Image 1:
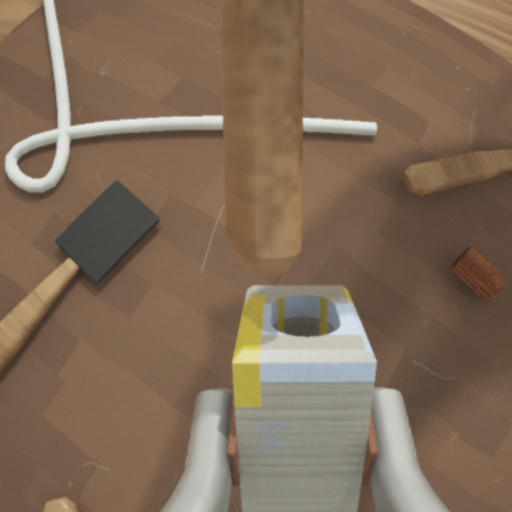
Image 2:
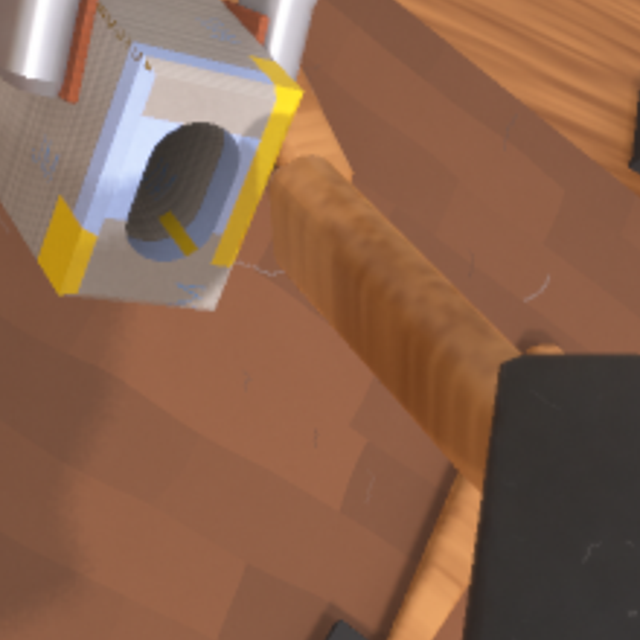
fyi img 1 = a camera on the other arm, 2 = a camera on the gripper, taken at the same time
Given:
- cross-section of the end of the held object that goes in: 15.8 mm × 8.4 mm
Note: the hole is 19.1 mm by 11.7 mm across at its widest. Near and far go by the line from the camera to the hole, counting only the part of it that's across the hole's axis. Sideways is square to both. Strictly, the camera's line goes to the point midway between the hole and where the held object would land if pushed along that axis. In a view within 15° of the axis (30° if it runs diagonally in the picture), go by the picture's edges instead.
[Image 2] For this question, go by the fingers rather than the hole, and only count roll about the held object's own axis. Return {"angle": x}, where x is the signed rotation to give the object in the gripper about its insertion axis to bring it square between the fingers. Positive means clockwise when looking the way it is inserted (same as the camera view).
{"angle": -6}
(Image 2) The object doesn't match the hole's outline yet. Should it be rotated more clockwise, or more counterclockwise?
It should be rotated more clockwise.
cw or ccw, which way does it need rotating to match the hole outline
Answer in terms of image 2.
cw
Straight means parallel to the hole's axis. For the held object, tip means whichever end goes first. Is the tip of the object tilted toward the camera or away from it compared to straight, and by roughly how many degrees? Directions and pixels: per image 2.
Away from the camera, 2°
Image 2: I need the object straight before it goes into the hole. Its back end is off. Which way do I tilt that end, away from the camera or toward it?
Away from the camera.
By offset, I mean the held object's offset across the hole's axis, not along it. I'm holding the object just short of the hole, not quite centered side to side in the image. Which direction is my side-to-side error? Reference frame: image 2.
Rightward.
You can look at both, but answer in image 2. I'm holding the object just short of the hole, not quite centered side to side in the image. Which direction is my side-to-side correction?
Leftward.
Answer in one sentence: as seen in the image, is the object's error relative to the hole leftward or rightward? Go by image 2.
Its error is rightward.
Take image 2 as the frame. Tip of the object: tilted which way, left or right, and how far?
2° to the left
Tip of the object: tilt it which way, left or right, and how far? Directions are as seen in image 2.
2° to the right
